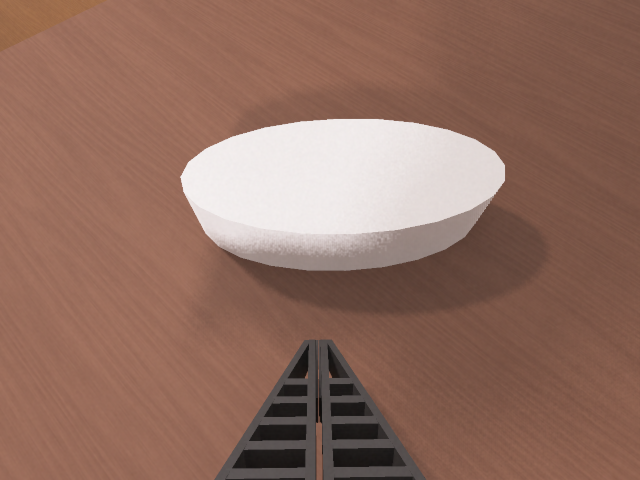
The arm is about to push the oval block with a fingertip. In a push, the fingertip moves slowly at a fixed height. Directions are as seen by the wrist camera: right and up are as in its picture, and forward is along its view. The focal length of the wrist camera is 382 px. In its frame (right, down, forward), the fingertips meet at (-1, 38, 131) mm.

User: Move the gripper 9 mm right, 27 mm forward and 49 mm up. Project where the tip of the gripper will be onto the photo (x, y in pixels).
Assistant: (340, 213)

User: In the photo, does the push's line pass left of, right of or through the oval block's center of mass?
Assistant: Through it

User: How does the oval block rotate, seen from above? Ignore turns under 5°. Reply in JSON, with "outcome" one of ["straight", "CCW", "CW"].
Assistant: {"outcome": "straight"}

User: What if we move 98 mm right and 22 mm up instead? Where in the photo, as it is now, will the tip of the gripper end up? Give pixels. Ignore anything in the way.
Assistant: (603, 288)

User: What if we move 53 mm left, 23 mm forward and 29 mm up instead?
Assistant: (186, 262)

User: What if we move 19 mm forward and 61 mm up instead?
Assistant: (318, 182)

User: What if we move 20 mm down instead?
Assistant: (318, 408)

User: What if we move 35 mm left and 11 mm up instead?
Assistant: (216, 318)
